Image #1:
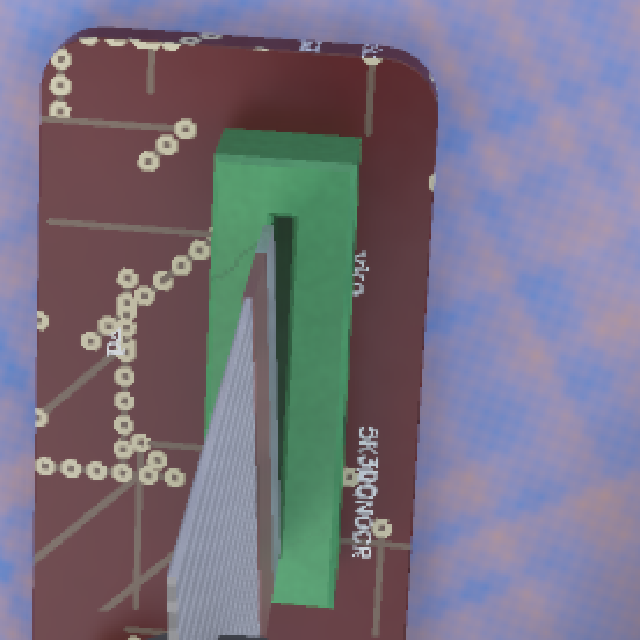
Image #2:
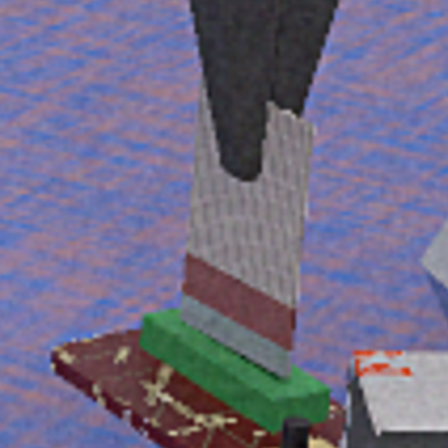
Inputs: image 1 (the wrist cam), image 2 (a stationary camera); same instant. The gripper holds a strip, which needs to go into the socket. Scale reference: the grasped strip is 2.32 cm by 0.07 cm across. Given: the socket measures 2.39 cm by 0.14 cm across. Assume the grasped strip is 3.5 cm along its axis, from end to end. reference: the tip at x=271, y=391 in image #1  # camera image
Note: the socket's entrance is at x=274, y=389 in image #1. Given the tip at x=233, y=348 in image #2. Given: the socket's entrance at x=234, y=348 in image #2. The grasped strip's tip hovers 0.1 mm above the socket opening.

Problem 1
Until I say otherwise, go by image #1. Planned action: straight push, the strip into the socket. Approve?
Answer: Not yet. Twist the strip 3° clockwise, as seen from its tail end. Then slide it straight in.
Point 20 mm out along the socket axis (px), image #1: x=232, y=588
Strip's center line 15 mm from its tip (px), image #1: x=241, y=533
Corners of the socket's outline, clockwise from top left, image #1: x=271, y=217, x=293, y=219, x=277, y=554, x=257, y=552
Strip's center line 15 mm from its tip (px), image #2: x=243, y=243
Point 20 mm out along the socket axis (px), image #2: x=247, y=209
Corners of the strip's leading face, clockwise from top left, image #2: x=181, y=320, x=185, y=319, x=288, y=377, x=284, y=378
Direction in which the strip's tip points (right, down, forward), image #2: [-0.04, 0.87, 0.49]
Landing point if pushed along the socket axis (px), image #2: x=233, y=349
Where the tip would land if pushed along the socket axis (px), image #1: x=272, y=390
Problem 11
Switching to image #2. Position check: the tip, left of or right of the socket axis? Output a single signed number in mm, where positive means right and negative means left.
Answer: -0.1
